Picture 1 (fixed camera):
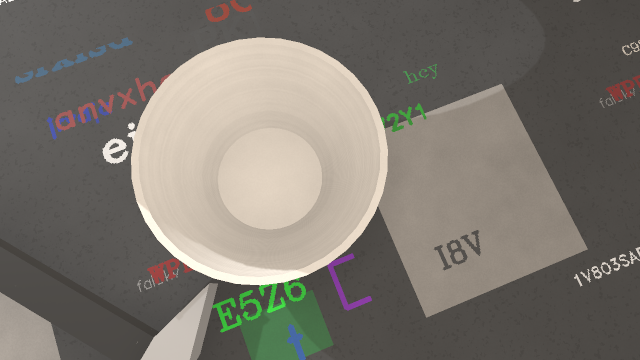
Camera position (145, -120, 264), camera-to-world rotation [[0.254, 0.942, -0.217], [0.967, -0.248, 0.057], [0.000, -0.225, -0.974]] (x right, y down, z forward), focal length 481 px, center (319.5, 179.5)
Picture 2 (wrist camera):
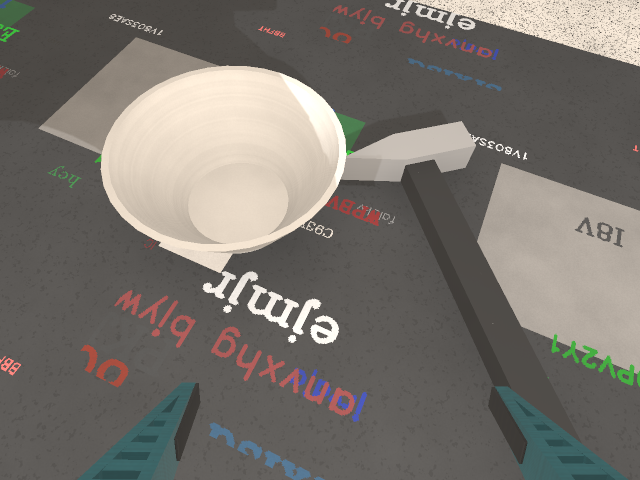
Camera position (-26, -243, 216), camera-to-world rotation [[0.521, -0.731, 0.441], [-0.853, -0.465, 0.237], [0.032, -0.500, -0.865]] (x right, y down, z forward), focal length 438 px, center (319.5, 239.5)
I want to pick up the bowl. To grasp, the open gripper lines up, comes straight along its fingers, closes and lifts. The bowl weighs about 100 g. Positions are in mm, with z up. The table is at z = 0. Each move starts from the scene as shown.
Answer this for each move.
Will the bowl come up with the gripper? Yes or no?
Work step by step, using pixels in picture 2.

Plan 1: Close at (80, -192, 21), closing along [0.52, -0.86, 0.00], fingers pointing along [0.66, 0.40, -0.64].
Open fingertips: (258, 230) and (398, 234)
Their height above the table: 21 mm
Way in: a finger hits the bowl at (240, 248).
Answer: No

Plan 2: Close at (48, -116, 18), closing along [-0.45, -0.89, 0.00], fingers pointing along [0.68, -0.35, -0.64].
Open fingertips: (152, 166) and (206, 265)
Their height above the table: 18 mm
Way in: clear.
The fingers overlap it by 24 mm from their tips.
They meet a corner or a slope.
That's too steep for friction to hold.
Answer: No
